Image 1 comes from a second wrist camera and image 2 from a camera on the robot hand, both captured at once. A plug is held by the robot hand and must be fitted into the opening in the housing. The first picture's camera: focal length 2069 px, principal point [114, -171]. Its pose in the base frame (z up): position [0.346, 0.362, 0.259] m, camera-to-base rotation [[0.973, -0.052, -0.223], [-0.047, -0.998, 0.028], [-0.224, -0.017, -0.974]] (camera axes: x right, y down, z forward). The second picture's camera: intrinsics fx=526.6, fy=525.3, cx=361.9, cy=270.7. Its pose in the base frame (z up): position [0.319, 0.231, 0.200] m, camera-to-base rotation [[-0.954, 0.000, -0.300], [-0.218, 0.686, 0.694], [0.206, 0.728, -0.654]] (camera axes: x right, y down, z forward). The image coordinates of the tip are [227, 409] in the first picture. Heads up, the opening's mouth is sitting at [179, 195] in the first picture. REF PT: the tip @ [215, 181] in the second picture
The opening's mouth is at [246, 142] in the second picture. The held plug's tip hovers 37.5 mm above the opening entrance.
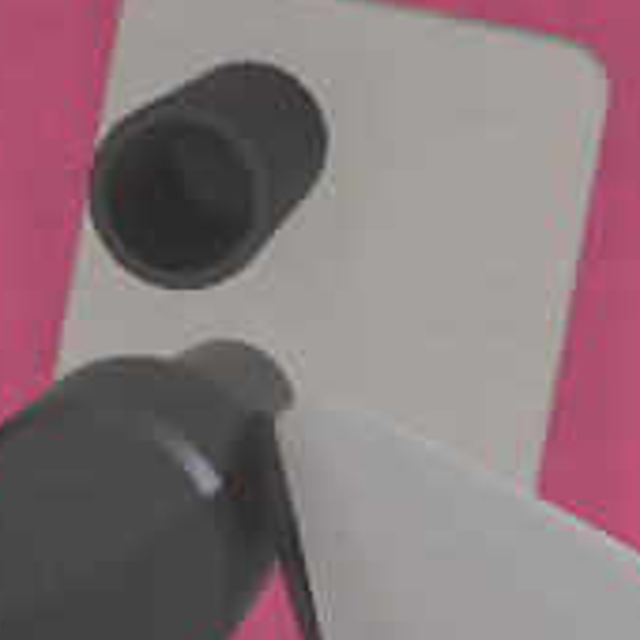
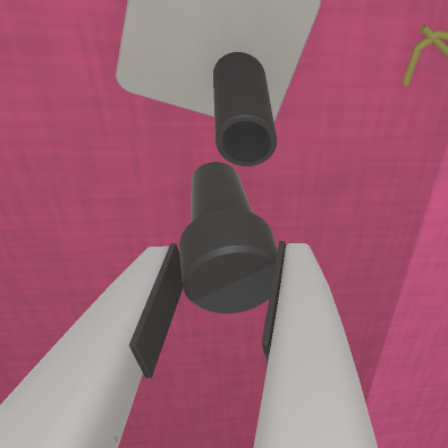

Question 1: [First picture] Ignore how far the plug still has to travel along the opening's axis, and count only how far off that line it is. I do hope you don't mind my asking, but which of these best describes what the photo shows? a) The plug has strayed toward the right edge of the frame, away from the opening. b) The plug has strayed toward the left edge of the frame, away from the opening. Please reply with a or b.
a
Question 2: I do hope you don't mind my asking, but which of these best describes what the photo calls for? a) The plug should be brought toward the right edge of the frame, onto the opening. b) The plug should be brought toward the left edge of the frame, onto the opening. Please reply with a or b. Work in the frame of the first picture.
b
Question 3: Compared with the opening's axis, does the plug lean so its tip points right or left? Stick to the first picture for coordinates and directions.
right
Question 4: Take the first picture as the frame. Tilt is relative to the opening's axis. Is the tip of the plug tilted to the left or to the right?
The tip is tilted to the right.
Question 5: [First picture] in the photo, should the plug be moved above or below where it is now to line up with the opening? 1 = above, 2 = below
1
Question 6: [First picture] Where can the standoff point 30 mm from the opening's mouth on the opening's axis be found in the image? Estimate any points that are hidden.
[114, 248]
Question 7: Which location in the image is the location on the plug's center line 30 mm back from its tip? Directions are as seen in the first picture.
[119, 526]
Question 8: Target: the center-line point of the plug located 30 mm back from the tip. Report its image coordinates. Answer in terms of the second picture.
[230, 262]
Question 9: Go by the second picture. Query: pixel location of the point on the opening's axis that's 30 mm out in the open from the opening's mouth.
[253, 200]
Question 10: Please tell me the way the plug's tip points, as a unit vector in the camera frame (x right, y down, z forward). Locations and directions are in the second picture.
[-0.29, -0.71, 0.64]
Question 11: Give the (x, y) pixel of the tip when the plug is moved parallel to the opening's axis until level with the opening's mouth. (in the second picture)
[212, 105]
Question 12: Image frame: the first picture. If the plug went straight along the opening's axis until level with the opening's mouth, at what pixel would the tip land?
[290, 315]
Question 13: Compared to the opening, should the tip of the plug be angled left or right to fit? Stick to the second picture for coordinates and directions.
Right.
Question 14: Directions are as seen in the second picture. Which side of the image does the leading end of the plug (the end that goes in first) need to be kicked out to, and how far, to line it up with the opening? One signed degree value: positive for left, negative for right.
-5°
